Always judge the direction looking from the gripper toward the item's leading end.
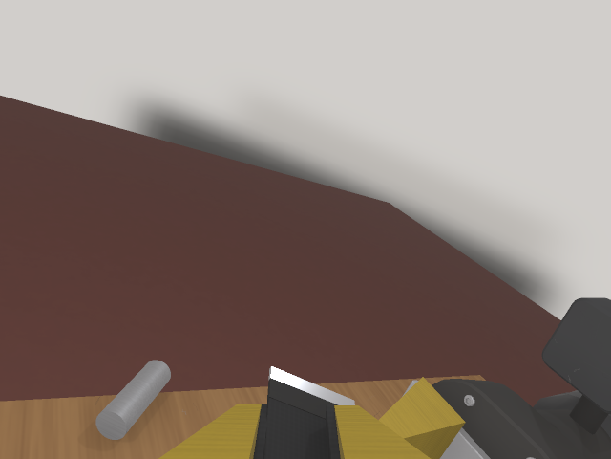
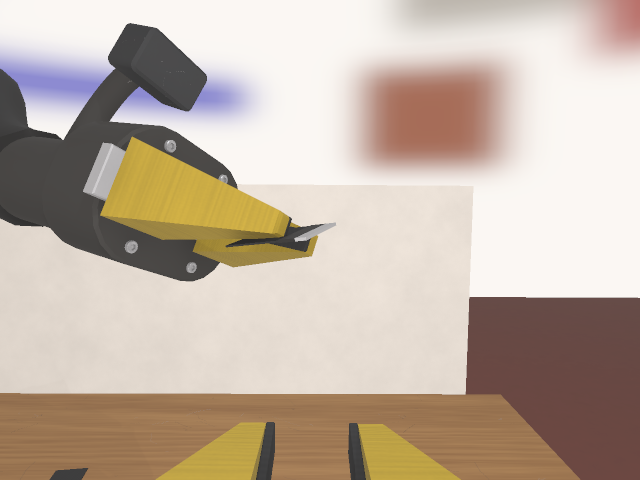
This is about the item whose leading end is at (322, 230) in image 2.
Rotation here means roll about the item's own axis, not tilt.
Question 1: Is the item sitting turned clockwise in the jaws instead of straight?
Yes
